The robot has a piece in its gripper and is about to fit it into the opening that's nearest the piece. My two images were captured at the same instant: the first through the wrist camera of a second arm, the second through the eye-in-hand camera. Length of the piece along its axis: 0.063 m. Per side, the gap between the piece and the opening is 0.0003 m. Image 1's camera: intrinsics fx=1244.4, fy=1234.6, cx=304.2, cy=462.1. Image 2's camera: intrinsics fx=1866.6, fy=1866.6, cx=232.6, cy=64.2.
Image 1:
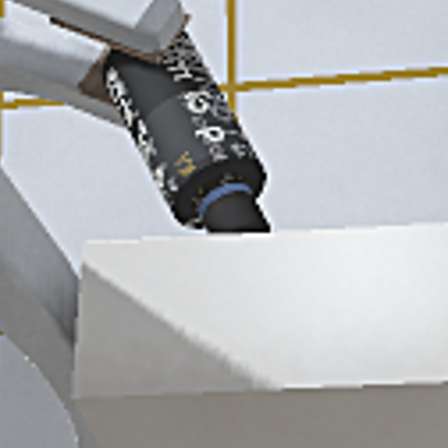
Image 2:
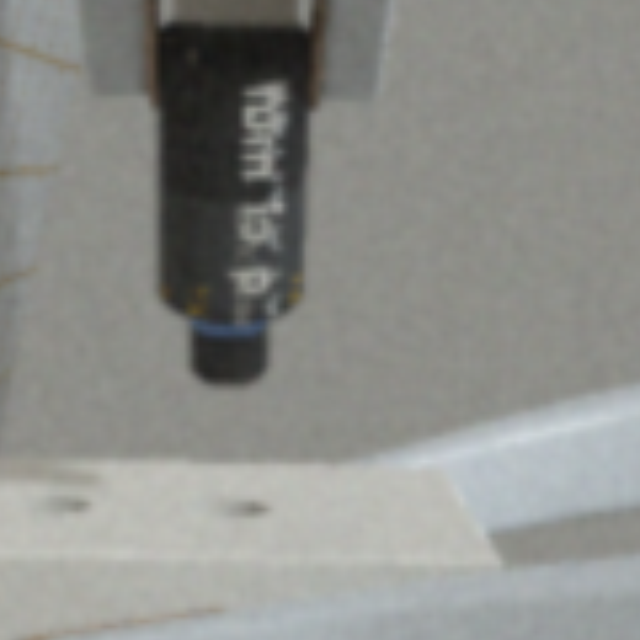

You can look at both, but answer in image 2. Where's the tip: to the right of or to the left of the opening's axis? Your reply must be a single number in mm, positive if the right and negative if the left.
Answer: -0.1
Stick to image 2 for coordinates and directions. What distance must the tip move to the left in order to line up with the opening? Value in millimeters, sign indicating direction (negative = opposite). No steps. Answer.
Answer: -0.1
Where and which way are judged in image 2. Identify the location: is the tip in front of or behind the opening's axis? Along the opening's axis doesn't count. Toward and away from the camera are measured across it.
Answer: In front
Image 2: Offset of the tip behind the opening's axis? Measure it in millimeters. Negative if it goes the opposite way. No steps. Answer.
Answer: -3.4
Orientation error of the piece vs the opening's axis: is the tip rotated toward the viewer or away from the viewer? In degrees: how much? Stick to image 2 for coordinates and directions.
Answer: Away, 25°
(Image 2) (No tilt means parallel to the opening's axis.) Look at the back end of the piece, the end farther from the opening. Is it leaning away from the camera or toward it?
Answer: Toward it
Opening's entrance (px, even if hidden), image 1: (277, 335)
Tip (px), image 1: (245, 242)
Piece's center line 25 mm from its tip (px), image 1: (157, 80)
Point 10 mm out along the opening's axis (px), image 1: (276, 253)
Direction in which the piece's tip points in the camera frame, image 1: [0.43, 0.82, -0.38]
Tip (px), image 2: (228, 367)
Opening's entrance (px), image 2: (226, 508)
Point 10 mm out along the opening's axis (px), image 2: (229, 382)
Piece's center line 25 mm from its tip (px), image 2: (234, 74)
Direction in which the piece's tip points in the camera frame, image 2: [-0.02, 0.92, 0.39]
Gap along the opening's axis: 11.7 mm
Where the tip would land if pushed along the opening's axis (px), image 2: (225, 517)
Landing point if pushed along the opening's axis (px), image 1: (245, 337)
